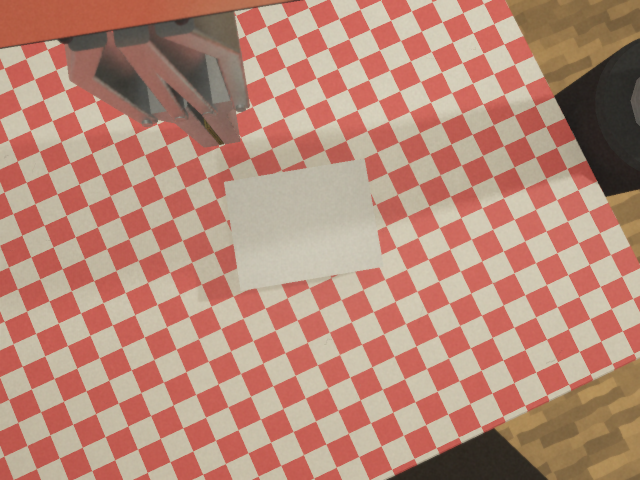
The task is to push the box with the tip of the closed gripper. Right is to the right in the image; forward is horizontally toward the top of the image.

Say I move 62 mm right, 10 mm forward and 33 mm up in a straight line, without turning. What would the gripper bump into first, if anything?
Nothing
